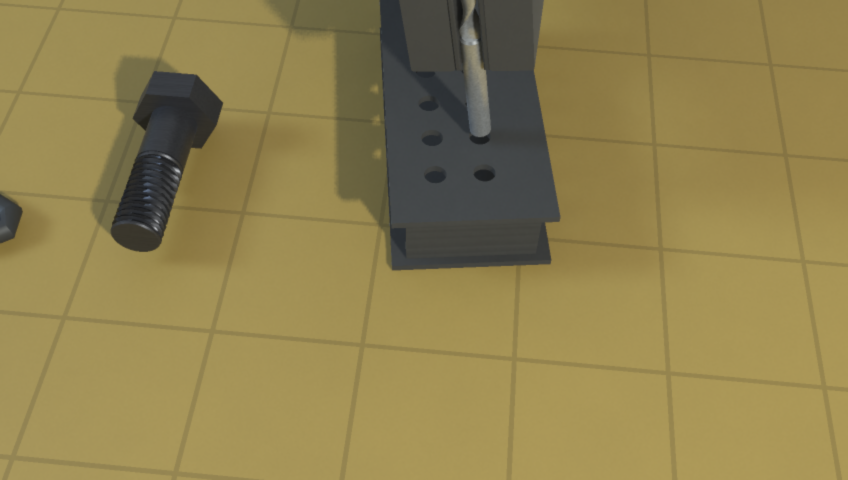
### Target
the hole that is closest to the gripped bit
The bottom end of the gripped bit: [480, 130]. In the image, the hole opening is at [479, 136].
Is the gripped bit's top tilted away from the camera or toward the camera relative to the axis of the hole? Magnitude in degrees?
toward, 1 degree
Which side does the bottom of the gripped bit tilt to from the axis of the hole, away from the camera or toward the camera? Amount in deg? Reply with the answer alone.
away, 1 degree
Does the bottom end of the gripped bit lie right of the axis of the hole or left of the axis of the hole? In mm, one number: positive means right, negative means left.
0.1
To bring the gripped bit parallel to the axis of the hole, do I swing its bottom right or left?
left
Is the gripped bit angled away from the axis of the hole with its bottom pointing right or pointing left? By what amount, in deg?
right, 8 degrees
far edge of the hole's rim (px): [480, 128]
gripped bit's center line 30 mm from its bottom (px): [470, 35]
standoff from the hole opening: 2.2 mm
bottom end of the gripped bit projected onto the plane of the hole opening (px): [480, 136]
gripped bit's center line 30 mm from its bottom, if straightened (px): [489, 33]
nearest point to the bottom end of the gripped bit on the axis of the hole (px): [480, 130]
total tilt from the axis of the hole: 8 degrees
